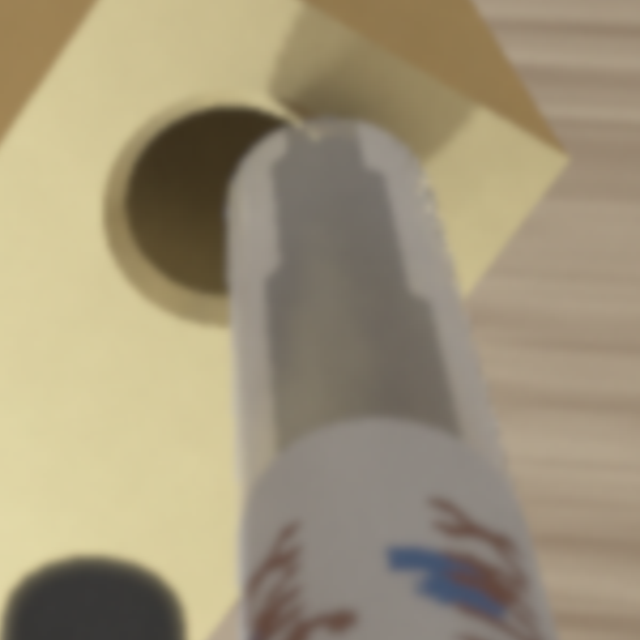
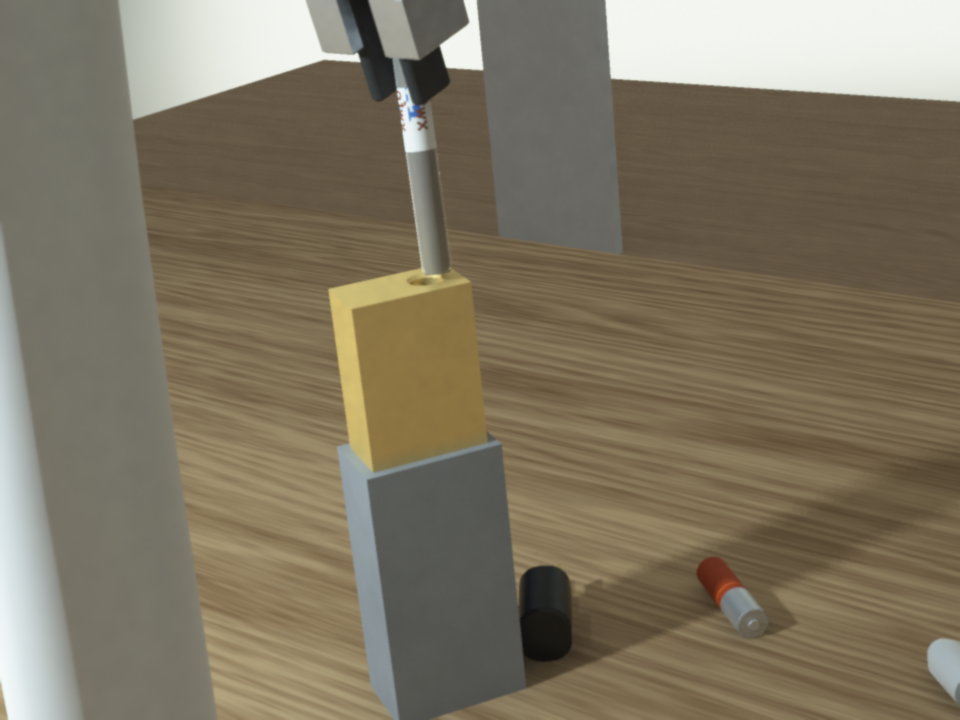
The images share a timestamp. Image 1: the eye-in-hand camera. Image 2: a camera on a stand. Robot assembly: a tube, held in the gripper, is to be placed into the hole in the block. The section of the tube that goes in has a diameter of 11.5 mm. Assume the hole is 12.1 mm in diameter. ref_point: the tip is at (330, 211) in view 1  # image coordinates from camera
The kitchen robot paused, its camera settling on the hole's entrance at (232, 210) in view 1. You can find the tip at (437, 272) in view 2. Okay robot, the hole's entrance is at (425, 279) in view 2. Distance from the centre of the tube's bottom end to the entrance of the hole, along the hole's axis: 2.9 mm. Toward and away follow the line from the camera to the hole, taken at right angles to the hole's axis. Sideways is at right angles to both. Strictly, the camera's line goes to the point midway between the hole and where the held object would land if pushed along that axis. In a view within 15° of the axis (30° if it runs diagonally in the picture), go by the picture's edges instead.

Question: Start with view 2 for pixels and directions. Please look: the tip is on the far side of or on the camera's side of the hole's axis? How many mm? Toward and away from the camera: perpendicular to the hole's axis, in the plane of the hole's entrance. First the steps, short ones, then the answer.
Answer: View 2: tip at (437, 272), hole at (425, 279)
View 1: tip at (330, 211), hole at (232, 210)
Let g be the gap along the axis, d the offset away from view 2's camera, and s the offset to the right in view 2
s ≈ 4.7 mm
In view 2 it looks 2.0 mm out along the axis: 0.95 g + 0.32 d = 2.0
In view 1 it looks 1.4 mm out along the axis: 0.39 g - 0.85 d - 0.35 s = 1.4
Solving: g = 2.9 mm, d = -2.3 mm
So: Camera's side, 2.3 mm
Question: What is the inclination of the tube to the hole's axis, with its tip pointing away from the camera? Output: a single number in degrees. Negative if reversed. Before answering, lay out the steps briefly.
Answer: Tip at (437, 272)
50 mm back along its center line: (419, 140)
If it were straight, that would be at (423, 143)
The difference has a component of 4.3 px away from the camera
At about 0.65 px/mm, that's 4.3 / 0.65 = 6.6 mm
Its tail end leans asin(6.6 / 50) = 8° that way, so its tip points towards the camera
So: -8
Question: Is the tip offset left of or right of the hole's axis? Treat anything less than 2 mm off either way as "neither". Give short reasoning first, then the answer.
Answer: Tip at (437, 272), hole at (425, 279)
Gap along the axis ≈ 2.9 mm
Pushed straight in, it lands at (438, 279)
Its miss has a component of 12.5 px right
Scale that way ≈ 2.64 px/mm
Offset = 12.5 / 2.64 = 4.7 mm
So: Right
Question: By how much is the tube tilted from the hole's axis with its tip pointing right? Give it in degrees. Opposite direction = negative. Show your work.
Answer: Tip at (437, 272)
50 mm back along its center line: (419, 140)
If it were straight, that would be at (423, 143)
The difference has a component of 3.1 px left
At about 2.72 px/mm, that's 3.1 / 2.72 = 1.1 mm
Its tail end leans asin(1.1 / 50) = 1° that way, so its tip points right
So: +1
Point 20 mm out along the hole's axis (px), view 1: (275, 360)
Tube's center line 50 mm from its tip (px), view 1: (387, 586)
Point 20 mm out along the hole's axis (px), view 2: (420, 228)
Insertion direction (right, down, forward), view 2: [0.10, 0.93, 0.37]
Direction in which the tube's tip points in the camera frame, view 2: [0.13, 0.96, 0.24]
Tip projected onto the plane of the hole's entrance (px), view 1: (323, 191)
